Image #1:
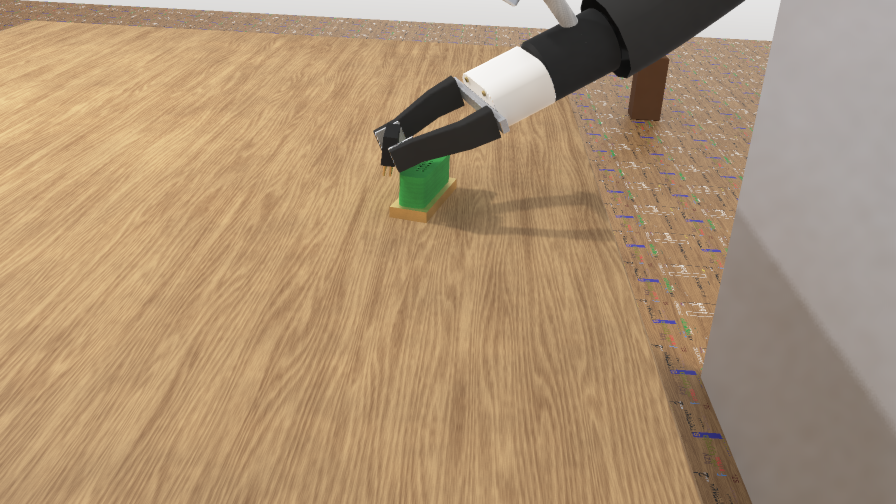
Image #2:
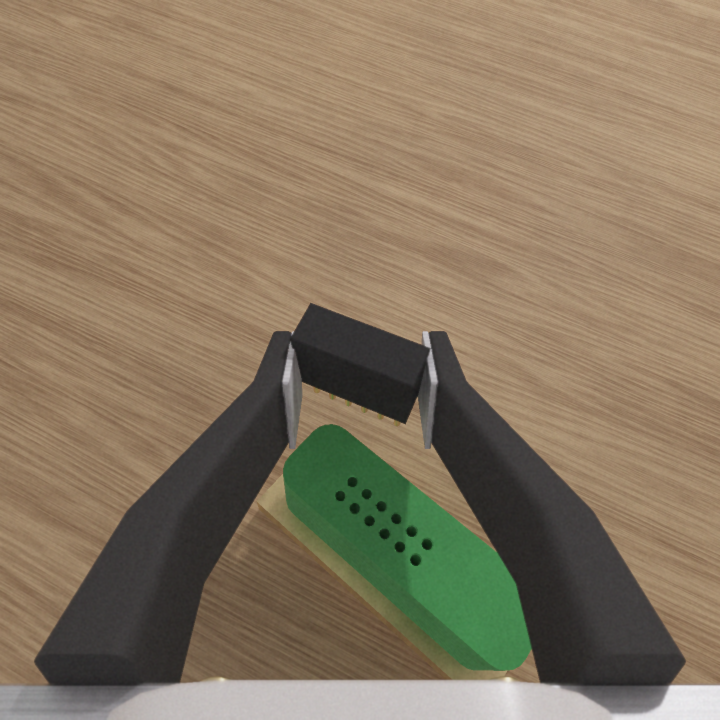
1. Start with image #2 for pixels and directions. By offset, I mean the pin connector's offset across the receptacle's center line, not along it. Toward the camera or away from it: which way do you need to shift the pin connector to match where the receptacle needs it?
Toward
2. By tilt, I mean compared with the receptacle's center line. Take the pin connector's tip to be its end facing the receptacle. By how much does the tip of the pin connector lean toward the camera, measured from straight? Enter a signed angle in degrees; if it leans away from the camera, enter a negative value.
-4.4°
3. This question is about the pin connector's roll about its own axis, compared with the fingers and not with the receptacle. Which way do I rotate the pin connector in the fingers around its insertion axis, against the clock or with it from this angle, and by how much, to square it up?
Against the clock, 23.8°
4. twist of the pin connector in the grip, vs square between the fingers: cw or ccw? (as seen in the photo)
cw
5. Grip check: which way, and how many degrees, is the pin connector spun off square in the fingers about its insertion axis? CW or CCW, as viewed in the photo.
CW 23.8°
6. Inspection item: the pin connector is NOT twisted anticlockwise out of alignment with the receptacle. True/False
False
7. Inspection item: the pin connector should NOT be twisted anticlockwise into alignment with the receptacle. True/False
True
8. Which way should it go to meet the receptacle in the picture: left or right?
Right
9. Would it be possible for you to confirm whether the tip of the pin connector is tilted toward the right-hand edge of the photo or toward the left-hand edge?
It is tilted toward the right-hand edge.
